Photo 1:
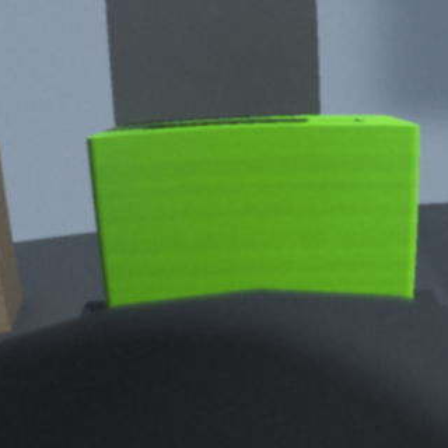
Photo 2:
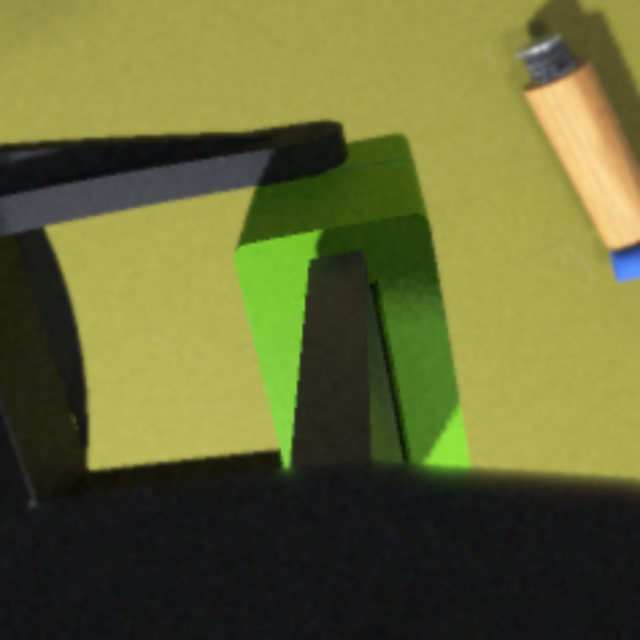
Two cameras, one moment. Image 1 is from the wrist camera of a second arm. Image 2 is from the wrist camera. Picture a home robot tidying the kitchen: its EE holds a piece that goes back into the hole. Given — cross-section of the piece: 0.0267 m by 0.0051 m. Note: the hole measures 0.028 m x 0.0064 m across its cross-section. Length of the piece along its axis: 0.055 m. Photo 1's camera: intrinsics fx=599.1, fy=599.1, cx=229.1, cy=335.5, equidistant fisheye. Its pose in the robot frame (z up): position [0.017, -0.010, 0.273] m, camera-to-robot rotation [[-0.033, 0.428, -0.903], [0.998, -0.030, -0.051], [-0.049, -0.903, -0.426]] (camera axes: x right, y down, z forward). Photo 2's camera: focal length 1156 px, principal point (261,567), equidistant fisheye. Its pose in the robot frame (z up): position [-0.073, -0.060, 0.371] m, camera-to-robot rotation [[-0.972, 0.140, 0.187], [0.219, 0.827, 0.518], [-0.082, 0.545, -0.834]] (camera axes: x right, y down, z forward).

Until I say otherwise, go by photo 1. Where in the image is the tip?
(217,117)
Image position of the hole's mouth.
(252,121)
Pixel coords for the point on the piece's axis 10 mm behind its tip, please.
(213,43)
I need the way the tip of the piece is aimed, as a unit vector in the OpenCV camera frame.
[0.05, 0.91, 0.41]
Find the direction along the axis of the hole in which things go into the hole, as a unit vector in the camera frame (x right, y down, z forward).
[0.05, 0.91, 0.41]
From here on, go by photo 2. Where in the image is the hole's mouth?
(367,418)
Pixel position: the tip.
(361,380)
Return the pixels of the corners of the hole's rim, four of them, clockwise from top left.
(308,295), (374,284), (420,530), (361,539)
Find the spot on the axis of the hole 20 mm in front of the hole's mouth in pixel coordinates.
(370,518)
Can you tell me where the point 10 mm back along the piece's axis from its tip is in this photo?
(363,424)
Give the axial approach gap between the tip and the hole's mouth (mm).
0.7
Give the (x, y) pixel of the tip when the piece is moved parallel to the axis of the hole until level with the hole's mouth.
(361,377)
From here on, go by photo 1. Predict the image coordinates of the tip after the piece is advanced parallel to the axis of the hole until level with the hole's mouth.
(217,123)
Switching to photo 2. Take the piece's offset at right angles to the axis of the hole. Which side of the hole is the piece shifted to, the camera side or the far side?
The camera side, 4.5 mm.
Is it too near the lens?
Yes
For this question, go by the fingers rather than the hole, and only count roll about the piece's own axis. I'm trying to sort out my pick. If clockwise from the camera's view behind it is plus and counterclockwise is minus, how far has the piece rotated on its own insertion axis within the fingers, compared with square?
-8.9°
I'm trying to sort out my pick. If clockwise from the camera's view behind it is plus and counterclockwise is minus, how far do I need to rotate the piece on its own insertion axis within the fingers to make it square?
8.9°
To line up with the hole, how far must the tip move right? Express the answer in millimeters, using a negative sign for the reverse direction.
0.5
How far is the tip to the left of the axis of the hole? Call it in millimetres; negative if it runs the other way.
0.5
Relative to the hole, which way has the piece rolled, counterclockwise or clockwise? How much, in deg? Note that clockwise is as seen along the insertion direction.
0.1 degrees clockwise
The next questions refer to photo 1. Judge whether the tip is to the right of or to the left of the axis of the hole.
left
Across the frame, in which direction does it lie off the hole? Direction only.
left
